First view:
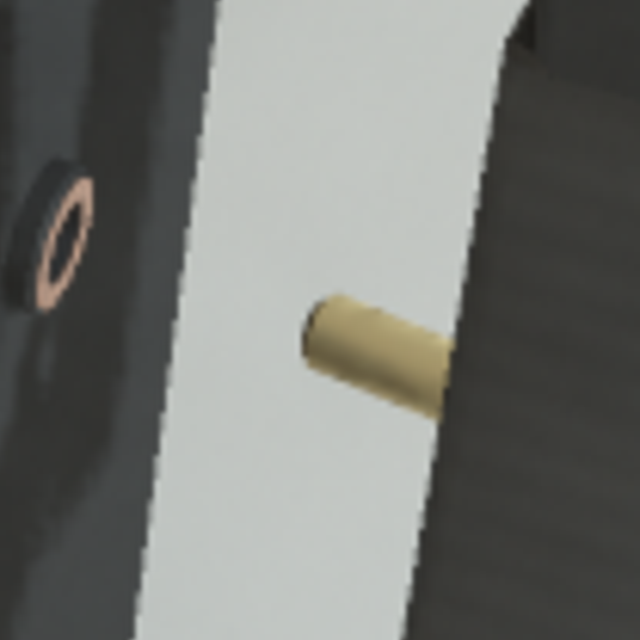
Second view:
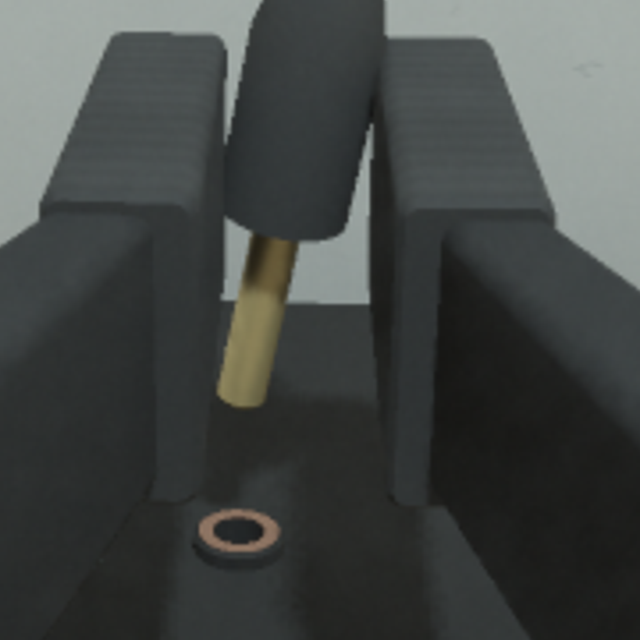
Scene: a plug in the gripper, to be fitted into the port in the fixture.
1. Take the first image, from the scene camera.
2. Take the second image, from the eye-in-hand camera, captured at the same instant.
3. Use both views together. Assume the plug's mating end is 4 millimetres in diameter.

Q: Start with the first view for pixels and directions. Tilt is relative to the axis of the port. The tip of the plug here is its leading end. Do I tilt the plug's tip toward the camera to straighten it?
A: Yes.
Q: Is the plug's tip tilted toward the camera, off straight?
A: No.
